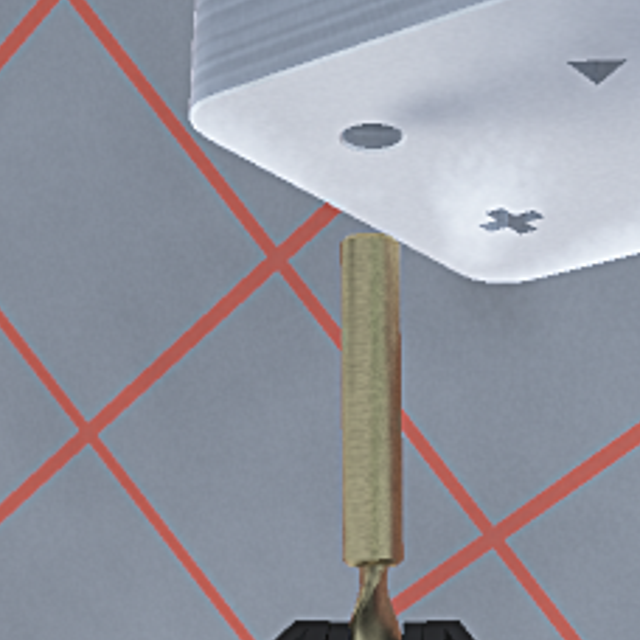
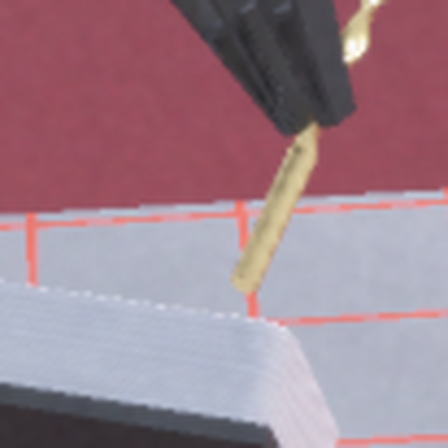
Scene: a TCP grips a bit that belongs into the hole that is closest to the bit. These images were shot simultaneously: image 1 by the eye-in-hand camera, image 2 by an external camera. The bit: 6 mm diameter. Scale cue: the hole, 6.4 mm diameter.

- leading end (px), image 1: (369, 237)
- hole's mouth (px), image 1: (372, 138)
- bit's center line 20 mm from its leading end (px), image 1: (371, 434)
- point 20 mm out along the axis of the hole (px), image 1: (370, 317)
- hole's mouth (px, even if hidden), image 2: (235, 346)
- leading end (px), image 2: (243, 286)
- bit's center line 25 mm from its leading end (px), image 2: (288, 185)
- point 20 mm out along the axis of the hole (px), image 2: (260, 254)
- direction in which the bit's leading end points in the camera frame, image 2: [-0.39, 0.85, -0.35]
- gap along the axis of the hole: 12.1 mm
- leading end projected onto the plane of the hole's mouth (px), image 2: (228, 342)
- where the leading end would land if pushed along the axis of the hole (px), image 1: (371, 129)
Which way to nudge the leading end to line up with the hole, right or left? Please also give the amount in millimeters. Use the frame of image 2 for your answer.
1.6 mm right
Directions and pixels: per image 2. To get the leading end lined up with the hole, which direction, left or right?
right
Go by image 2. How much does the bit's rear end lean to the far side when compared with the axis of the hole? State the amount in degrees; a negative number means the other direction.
8
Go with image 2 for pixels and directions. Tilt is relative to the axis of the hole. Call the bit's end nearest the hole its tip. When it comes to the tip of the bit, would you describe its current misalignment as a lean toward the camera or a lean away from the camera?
Toward
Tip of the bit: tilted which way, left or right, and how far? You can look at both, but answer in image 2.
8° to the left
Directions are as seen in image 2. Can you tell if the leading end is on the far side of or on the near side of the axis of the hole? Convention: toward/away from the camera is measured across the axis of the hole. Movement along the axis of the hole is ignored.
near side
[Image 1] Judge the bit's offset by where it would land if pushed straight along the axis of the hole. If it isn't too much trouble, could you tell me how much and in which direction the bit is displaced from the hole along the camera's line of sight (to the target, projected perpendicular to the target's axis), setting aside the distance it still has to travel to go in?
2.1 mm toward the camera
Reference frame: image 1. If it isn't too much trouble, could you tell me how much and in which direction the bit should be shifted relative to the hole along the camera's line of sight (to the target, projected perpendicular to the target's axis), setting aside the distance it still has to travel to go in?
2.1 mm away from the camera
